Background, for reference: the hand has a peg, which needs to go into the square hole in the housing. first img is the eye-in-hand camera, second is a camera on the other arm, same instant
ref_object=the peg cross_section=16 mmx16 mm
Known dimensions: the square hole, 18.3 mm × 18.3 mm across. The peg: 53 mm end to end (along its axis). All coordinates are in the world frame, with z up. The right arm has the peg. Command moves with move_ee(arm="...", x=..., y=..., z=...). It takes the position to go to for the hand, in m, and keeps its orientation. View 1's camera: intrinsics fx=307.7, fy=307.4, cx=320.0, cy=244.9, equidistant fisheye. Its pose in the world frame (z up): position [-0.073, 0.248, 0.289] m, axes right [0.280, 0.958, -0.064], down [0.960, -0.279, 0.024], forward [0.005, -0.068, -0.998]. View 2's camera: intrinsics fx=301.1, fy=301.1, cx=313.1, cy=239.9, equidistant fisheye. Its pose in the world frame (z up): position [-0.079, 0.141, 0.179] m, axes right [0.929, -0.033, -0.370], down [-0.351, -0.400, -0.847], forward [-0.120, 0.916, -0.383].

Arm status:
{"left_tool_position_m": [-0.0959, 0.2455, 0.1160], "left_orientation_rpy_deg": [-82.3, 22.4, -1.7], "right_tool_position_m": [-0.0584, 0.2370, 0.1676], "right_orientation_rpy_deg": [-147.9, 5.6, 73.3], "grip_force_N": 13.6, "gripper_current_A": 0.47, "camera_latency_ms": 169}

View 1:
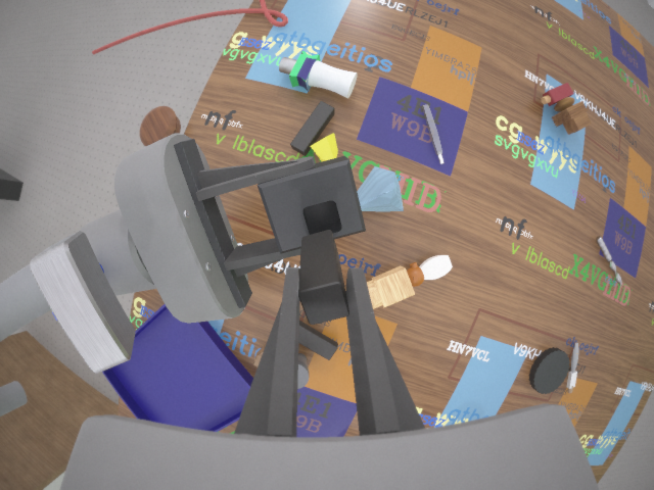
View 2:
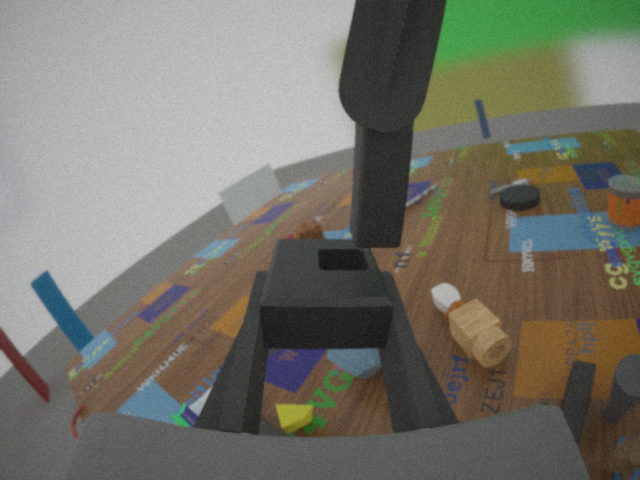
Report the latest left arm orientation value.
[-82.3, 22.4, -1.7]
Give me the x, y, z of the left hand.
[-0.0959, 0.2455, 0.1160]
